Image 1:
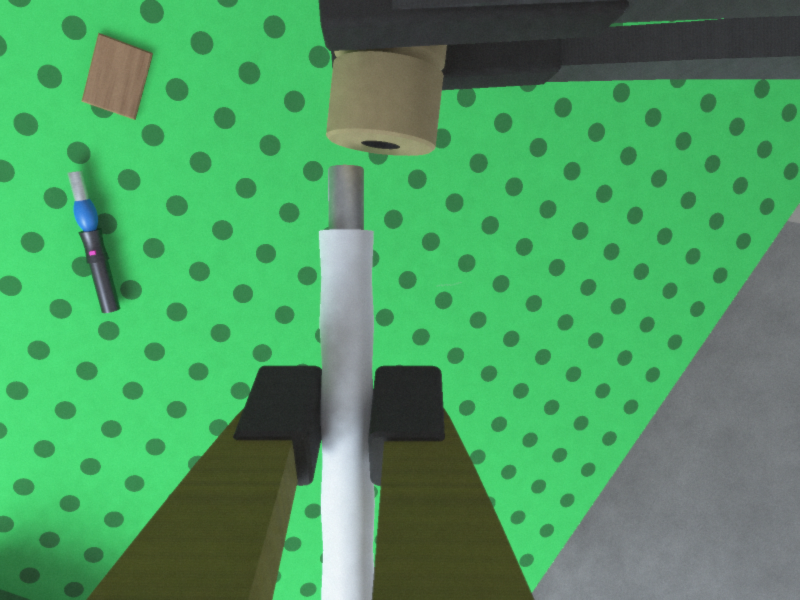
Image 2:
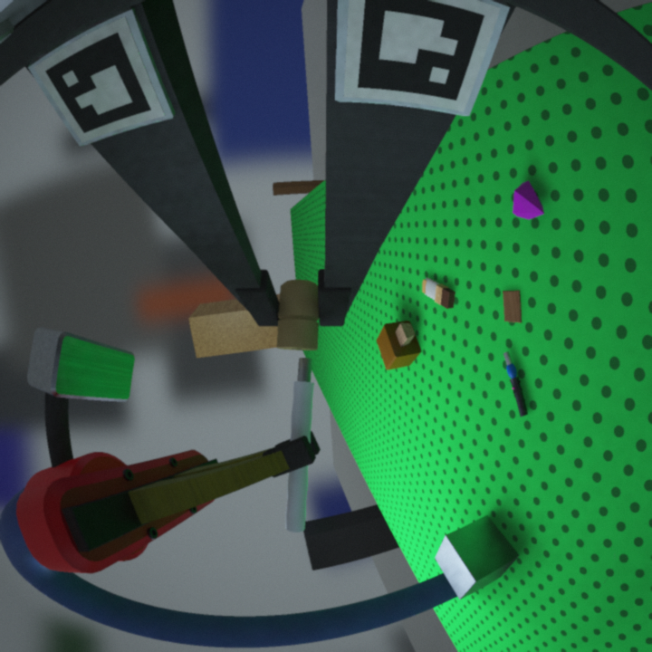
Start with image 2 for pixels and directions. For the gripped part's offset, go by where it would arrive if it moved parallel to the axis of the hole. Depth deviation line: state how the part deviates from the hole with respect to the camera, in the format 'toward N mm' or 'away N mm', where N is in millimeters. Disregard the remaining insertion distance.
away 4.2 mm

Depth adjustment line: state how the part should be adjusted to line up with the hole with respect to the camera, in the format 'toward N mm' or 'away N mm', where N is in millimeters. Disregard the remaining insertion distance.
toward 4.2 mm

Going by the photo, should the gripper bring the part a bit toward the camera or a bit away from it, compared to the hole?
A bit toward the camera, 4.2 mm.

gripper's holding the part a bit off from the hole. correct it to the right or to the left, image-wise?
to the left

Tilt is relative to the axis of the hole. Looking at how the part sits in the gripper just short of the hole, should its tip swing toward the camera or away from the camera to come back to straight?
Its tip should swing 6° toward the camera.

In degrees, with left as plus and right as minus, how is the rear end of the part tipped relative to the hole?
+2°

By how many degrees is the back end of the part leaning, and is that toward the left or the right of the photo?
2°, toward the left.

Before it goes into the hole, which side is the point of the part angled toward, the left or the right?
It's angled toward the right.
